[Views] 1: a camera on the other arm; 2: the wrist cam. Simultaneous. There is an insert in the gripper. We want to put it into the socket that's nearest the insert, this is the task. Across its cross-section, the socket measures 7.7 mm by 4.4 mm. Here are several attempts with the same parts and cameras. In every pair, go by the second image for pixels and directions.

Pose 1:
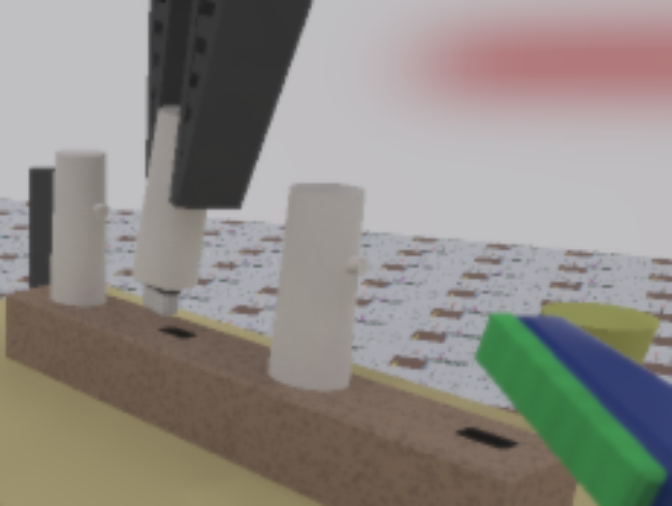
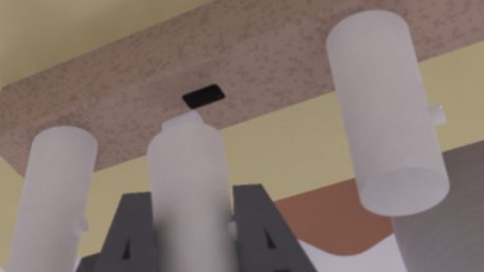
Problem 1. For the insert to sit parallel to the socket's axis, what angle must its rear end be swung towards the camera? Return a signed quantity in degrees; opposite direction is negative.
-4
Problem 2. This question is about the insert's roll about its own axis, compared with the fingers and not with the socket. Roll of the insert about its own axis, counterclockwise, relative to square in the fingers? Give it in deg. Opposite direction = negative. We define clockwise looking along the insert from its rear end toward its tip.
23
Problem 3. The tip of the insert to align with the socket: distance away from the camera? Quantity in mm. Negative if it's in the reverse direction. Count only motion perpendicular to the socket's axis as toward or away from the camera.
-2.9
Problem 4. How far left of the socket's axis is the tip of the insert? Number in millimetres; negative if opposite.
3.7
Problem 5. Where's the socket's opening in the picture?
[203, 96]

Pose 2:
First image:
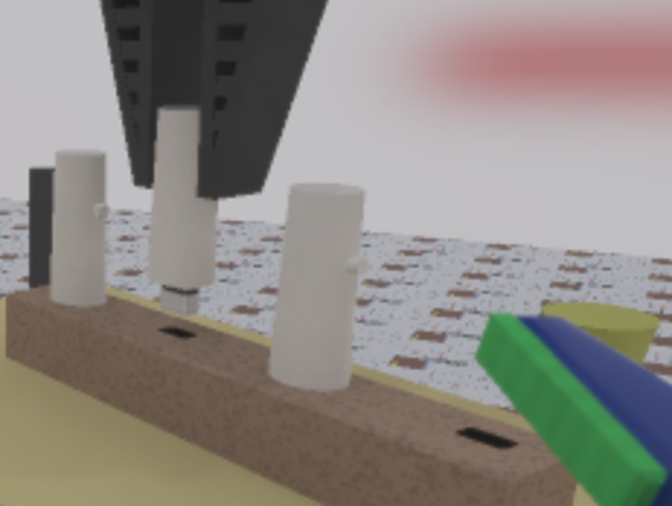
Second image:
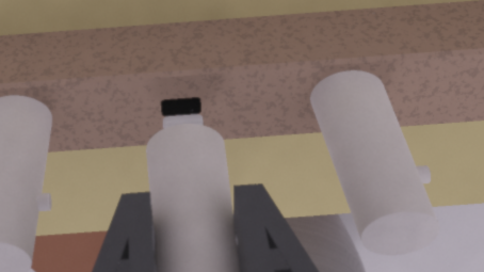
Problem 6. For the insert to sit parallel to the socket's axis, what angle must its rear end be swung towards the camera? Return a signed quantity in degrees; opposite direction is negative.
0
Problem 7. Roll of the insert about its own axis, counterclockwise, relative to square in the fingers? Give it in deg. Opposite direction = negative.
0
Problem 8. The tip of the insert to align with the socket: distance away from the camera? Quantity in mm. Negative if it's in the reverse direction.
0.0
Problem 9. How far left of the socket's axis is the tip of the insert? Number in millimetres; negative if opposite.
0.0
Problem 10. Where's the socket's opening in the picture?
[181, 106]

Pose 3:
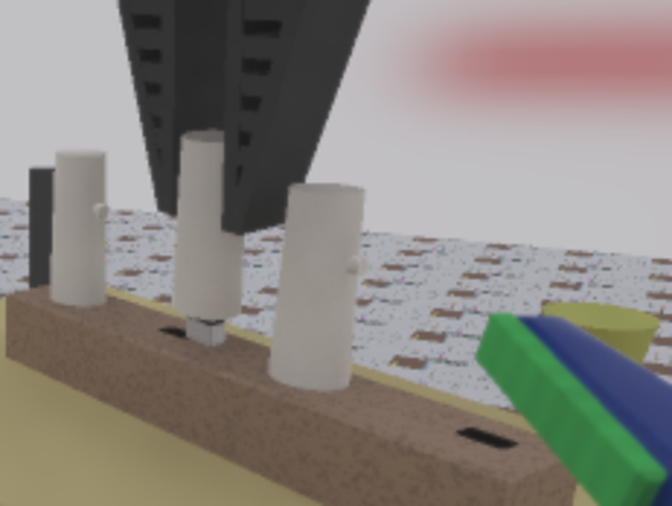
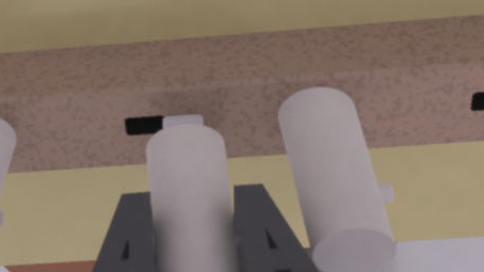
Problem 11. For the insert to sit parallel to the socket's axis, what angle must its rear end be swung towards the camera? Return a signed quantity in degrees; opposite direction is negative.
4
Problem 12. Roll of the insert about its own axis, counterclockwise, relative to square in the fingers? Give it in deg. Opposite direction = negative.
0
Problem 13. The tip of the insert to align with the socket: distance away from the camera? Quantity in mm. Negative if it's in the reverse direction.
1.0
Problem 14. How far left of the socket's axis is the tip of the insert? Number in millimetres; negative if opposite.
-6.9
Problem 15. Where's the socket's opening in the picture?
[145, 125]

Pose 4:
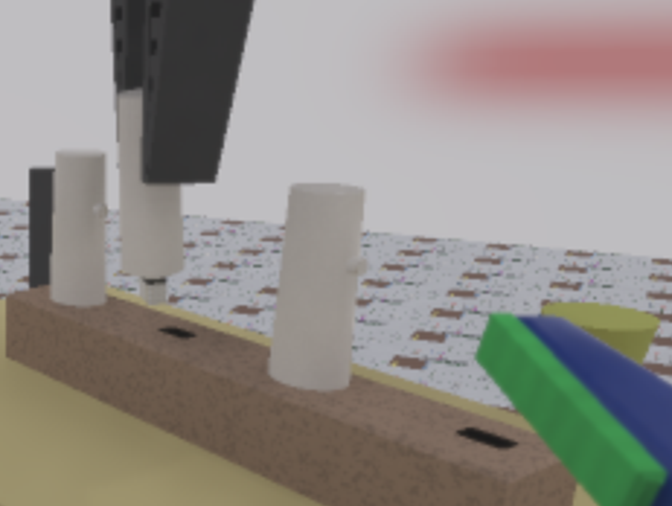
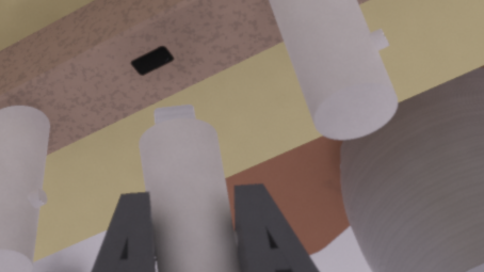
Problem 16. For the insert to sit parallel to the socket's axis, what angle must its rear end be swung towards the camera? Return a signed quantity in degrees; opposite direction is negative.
5
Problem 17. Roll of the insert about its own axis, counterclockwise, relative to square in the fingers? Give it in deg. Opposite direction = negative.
0
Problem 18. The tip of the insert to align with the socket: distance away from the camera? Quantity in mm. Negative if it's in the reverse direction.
-6.1
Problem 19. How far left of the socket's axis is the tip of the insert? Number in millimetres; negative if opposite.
-3.1
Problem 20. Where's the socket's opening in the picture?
[152, 60]

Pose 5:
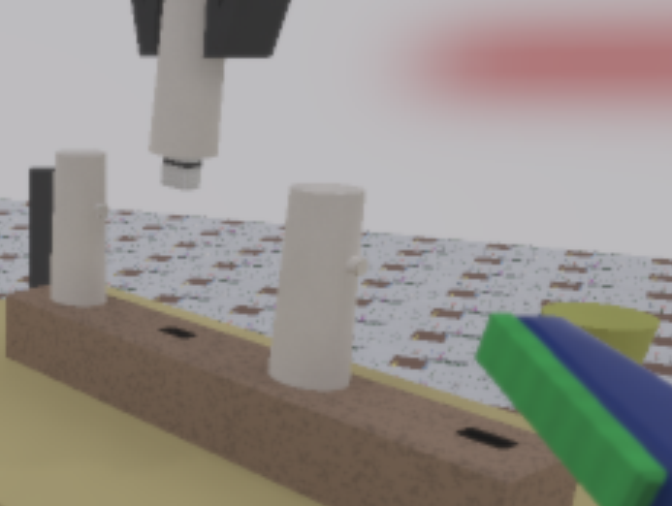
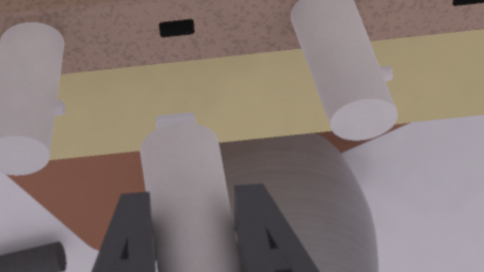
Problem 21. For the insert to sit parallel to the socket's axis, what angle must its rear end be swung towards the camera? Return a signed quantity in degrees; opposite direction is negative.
0
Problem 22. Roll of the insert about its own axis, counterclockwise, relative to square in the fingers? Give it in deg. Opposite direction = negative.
0
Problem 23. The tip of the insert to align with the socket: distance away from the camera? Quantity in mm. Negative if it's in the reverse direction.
0.7
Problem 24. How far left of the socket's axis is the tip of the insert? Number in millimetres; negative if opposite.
2.2
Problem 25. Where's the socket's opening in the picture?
[176, 28]
